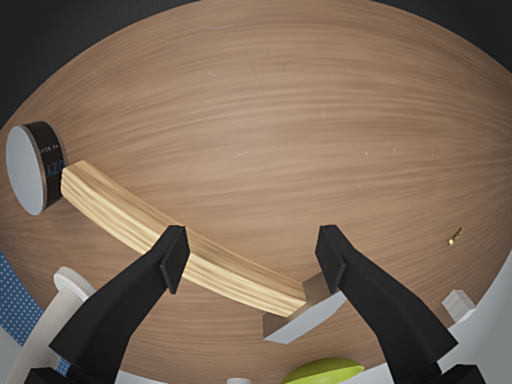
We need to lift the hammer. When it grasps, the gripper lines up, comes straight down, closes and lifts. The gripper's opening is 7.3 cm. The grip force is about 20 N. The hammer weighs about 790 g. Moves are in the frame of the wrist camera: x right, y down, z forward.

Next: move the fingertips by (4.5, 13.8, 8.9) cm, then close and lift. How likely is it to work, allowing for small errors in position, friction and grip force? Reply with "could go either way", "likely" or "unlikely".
unlikely

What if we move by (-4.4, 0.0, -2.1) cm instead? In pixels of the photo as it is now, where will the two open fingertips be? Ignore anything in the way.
(105, 241) and (234, 251)

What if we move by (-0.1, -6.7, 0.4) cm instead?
(190, 125) and (311, 125)

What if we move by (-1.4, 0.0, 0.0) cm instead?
(166, 238) and (292, 240)

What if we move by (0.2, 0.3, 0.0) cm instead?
(191, 245) and (319, 244)
